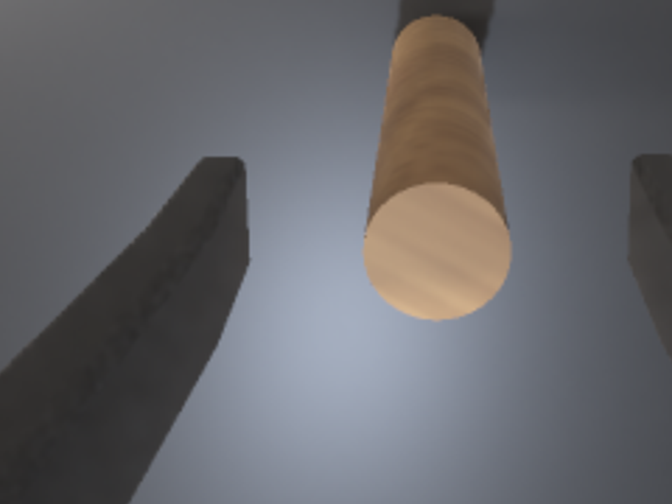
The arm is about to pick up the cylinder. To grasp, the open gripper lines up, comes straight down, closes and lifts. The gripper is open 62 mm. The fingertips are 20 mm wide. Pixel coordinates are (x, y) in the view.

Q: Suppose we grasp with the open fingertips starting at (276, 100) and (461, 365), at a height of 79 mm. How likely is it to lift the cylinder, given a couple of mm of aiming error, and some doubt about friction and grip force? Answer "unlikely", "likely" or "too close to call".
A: too close to call
